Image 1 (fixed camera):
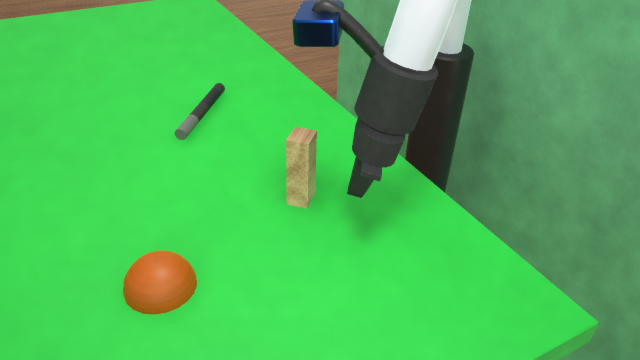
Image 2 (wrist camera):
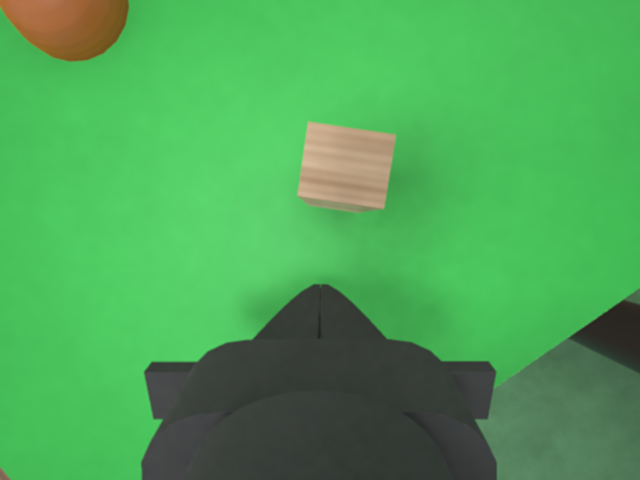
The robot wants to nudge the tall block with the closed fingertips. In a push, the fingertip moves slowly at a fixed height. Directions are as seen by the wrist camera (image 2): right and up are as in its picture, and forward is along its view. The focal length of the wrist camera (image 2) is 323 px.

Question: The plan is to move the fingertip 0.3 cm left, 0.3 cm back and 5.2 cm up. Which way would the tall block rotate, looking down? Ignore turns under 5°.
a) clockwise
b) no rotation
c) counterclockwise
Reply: a
